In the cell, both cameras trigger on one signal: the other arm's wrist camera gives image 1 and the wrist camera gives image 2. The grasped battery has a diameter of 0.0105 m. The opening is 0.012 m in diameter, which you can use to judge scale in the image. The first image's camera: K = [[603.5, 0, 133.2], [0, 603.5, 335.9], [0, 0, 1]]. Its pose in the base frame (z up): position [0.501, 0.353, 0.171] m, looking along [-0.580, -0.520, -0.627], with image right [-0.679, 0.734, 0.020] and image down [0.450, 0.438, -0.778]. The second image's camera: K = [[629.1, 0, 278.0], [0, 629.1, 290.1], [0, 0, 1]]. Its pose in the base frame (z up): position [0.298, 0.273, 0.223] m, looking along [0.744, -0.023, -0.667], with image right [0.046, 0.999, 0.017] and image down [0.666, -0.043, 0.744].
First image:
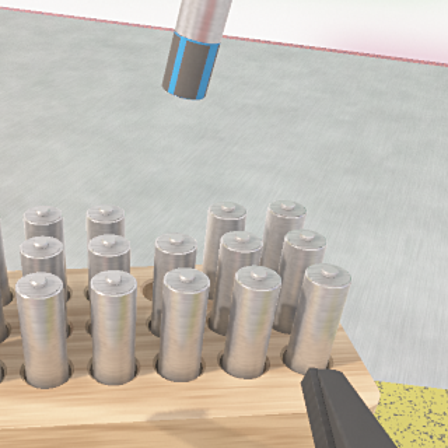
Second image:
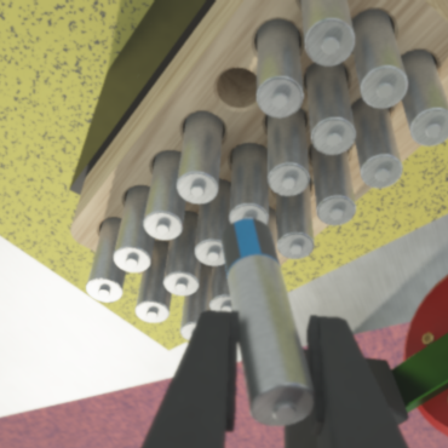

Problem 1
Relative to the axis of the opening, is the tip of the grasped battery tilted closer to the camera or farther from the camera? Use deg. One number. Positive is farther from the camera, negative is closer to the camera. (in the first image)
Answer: 1
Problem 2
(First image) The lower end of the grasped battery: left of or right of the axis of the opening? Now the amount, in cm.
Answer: 0.20 cm right
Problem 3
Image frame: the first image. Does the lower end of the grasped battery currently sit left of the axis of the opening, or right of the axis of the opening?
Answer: right
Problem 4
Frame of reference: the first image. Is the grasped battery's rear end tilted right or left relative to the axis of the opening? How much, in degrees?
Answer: 11 deg right
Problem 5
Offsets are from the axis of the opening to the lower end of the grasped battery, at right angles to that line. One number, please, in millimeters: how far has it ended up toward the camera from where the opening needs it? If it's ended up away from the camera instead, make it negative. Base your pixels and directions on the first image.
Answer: +2.2 mm
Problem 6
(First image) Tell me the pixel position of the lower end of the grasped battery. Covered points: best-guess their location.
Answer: (183, 91)
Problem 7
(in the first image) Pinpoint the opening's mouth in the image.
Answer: (162, 289)
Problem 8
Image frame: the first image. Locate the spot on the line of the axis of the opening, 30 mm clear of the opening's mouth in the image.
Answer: (168, 195)
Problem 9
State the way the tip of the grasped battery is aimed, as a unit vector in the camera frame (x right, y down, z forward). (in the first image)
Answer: [-0.21, 0.74, 0.64]
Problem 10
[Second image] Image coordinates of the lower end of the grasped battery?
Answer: (246, 238)
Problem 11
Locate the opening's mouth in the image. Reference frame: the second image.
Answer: (238, 89)
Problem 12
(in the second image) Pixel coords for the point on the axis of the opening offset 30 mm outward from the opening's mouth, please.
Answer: (235, 157)
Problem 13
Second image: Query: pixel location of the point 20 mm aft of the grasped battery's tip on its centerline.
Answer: (260, 303)
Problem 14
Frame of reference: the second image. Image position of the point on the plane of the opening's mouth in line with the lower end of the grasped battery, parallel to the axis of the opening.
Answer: (250, 90)
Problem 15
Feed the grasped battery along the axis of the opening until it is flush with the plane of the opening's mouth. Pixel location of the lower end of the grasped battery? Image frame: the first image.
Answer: (169, 294)
